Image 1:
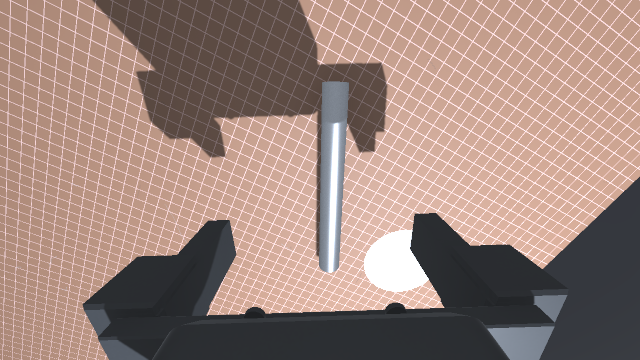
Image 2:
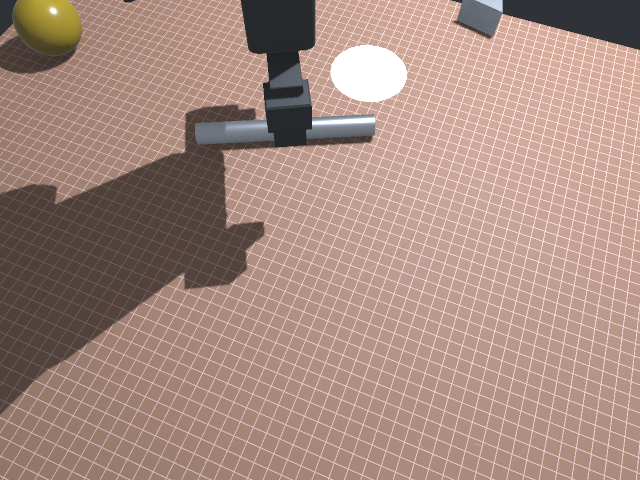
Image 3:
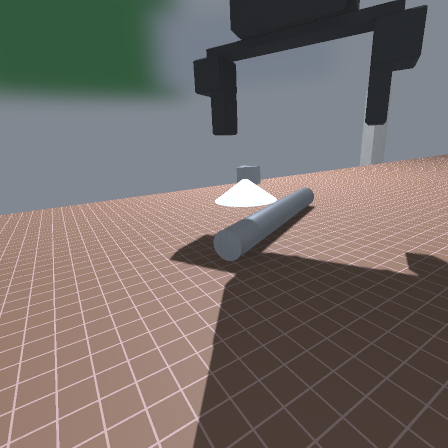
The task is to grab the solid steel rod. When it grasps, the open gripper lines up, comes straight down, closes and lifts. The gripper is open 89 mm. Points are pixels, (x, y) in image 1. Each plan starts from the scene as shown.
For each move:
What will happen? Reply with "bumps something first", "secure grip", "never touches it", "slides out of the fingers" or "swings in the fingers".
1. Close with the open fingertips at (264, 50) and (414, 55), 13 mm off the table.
never touches it
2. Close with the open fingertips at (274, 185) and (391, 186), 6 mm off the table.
secure grip
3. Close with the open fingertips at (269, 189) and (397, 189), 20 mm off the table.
never touches it
